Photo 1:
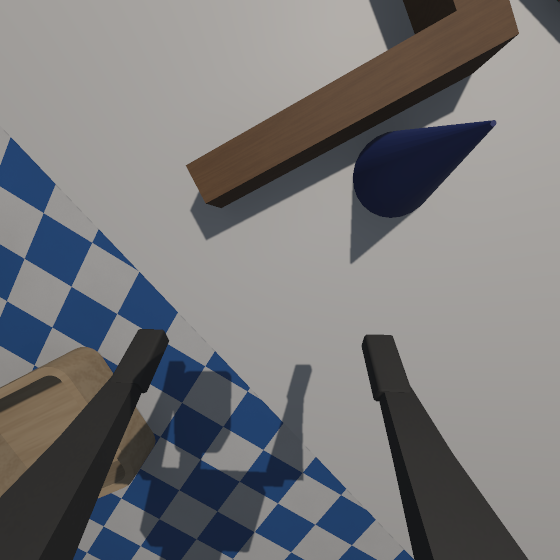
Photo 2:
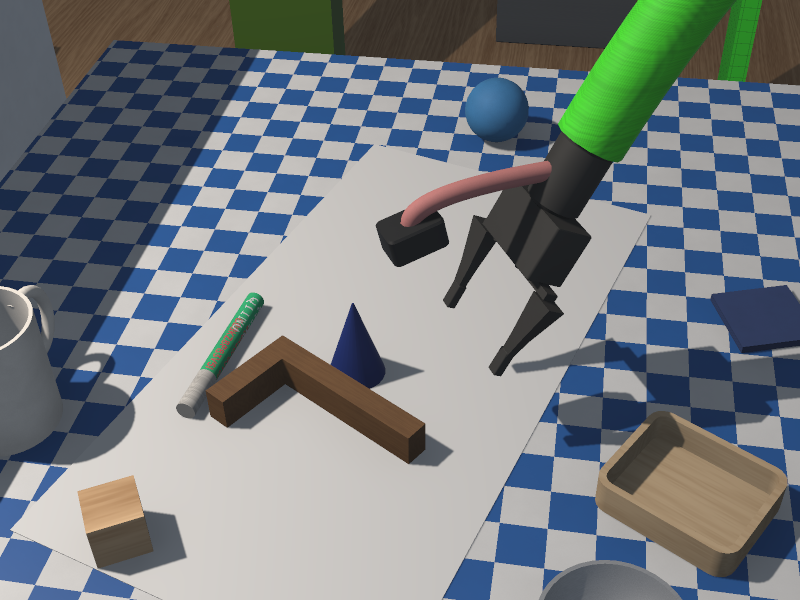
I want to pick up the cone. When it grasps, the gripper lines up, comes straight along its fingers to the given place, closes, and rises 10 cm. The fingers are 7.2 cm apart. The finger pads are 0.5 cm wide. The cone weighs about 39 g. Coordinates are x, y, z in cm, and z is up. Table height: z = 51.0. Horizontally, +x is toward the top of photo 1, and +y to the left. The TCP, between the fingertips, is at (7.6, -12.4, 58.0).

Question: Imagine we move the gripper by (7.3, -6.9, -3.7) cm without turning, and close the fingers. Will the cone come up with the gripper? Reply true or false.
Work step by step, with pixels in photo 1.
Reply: Open fingertips: (344, 152) and (510, 151)
Their height above the table: 3.2 cm
Way in: clear.
The fingers overlap it by 2.4 cm from their tips.
Width at the pads: 2.6 cm
Once gripped, the pads press on it about 20° from head-on.
Weight: about 39 g
Center of mass: (409, 167)
The pads can hold that.
Answer: true
